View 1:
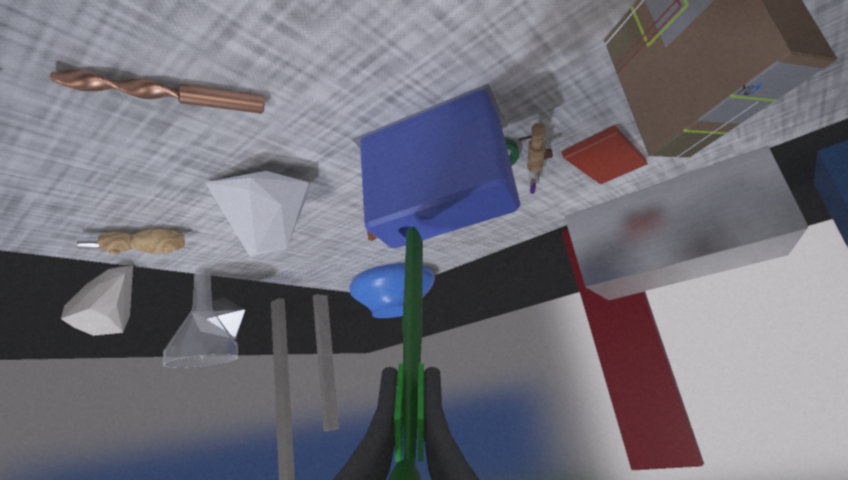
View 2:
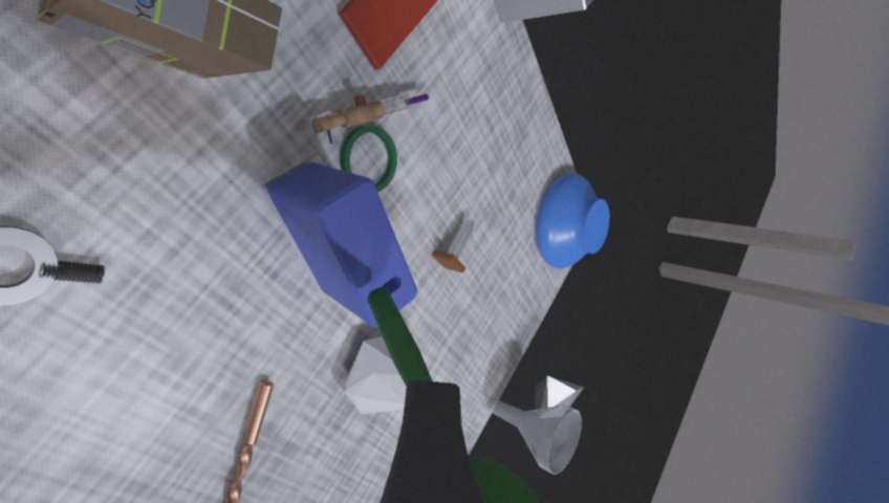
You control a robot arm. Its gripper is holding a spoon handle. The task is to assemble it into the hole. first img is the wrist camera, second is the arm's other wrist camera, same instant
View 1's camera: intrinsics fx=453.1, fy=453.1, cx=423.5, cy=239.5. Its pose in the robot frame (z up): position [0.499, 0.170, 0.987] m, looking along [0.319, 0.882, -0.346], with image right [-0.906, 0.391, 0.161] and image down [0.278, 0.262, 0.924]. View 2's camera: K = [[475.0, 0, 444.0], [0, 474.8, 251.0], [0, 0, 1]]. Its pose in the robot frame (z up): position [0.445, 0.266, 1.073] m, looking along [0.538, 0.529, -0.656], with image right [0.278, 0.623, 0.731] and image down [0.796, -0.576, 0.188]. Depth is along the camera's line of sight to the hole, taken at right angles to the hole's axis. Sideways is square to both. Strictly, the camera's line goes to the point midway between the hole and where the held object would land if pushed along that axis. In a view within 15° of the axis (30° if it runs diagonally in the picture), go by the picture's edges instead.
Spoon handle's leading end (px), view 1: (414, 231)
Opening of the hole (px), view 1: (408, 232)
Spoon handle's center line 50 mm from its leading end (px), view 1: (412, 319)
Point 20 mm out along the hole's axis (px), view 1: (412, 269)
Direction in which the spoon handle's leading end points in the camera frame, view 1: [0.00, -0.69, 0.73]
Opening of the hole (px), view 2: (390, 286)
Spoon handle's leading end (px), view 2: (375, 291)
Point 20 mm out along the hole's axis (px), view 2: (415, 300)
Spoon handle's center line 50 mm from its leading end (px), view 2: (406, 355)
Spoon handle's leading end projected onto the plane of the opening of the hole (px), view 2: (368, 287)
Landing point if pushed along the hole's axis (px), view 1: (413, 219)
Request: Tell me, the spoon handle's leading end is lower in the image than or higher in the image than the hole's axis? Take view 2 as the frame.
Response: Lower
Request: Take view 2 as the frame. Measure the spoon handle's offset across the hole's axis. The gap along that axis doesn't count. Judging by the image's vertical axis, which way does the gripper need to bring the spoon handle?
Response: Up
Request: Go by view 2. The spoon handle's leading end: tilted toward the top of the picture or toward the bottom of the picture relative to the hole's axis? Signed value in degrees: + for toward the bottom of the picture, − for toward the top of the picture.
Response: -16.4
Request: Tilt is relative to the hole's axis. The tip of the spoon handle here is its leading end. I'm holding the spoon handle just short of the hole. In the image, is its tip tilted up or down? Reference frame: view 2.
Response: Up
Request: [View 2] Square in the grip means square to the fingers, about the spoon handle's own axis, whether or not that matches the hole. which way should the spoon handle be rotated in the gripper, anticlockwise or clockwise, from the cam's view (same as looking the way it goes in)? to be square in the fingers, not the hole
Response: clockwise
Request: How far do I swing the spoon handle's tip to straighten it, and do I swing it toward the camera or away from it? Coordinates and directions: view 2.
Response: 12.0°, toward the camera
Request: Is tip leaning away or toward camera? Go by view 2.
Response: away
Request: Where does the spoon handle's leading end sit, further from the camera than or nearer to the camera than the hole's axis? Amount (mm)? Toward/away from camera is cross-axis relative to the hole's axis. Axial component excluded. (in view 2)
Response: Nearer, 11.7 mm
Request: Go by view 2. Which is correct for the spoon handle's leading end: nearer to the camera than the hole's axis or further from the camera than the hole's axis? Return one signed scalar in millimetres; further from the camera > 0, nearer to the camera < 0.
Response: -11.7
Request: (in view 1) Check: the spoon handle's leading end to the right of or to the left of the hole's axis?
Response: Right
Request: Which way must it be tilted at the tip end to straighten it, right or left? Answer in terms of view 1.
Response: left
